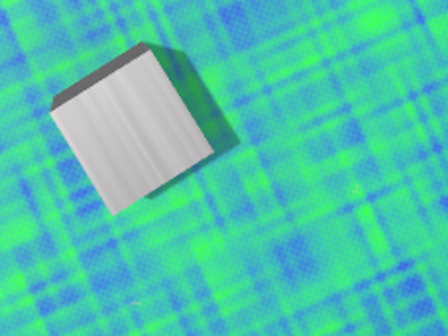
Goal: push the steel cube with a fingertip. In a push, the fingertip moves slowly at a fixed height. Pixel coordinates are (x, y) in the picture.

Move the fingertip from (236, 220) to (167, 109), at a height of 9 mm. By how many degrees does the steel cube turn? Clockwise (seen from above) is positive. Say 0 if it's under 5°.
-45
